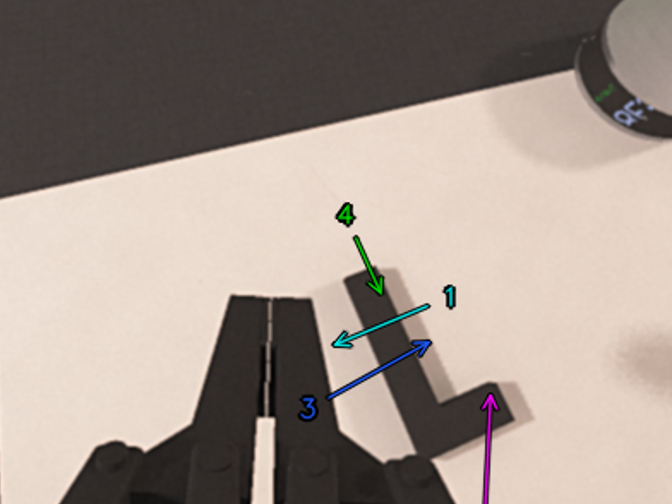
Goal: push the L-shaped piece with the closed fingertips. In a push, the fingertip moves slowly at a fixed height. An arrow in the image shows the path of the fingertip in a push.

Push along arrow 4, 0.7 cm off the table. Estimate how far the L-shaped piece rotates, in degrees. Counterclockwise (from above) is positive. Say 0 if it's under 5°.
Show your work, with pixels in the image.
The push goes from (355, 237) to (380, 292).
In the image, it goes mostly down.
The center of mass is at (415, 370).
The push's line passes through the center of mass.
Pushing down, through the center of mass, slides it with almost no turn.
Answer: 0
